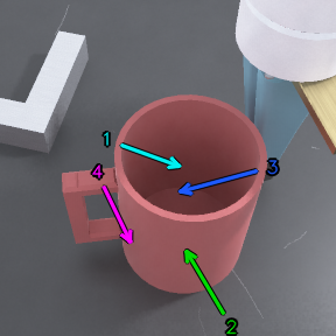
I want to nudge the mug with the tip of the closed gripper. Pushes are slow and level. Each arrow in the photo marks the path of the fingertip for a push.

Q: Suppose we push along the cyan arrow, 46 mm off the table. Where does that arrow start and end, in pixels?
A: From (122, 145) to (179, 166)

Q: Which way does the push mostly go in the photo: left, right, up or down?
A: right

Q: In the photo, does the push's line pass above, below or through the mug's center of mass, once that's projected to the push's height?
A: Above it

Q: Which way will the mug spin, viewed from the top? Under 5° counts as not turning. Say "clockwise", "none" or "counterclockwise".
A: clockwise
